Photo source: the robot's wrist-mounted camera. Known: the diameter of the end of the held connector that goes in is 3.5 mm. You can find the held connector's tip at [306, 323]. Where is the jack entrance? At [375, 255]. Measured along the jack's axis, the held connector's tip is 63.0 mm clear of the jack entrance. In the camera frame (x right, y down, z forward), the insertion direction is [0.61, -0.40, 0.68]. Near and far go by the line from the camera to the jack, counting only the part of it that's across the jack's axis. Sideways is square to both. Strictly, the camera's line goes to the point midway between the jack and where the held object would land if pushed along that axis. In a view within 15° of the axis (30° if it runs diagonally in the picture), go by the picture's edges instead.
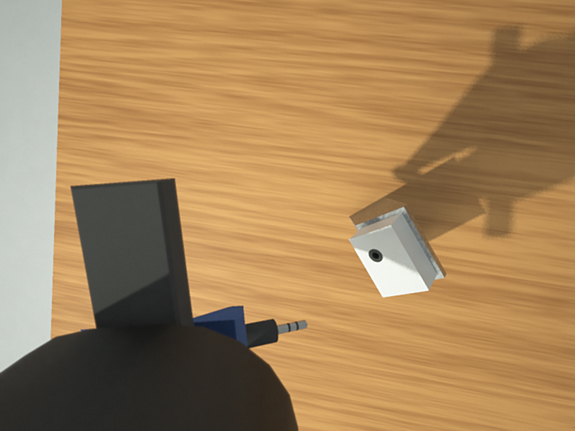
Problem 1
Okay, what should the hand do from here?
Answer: Swing the held connector's back end 31.4° to the right, pivoting on its tip. Shift the held connector 3.4 mm to the right and 1.5 mm further from the camera. Then push it straight in.
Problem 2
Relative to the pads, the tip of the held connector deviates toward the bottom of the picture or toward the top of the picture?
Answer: Down
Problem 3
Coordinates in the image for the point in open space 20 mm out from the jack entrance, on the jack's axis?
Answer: [358, 275]
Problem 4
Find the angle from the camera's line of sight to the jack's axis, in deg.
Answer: 40.0°
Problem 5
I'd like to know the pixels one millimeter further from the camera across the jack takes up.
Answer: 1.4
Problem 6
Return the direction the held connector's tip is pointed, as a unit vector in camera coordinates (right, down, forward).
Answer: [0.91, -0.03, 0.41]
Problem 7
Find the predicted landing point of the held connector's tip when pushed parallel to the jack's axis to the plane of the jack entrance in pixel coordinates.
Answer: [372, 249]
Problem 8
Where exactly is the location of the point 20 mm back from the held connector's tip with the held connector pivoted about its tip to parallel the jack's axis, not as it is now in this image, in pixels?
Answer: [274, 359]
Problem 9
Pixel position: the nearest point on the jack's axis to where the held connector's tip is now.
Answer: [310, 331]
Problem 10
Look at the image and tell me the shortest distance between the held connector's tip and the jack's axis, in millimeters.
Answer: 3.7 mm
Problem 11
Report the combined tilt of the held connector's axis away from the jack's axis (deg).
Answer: 31.4°
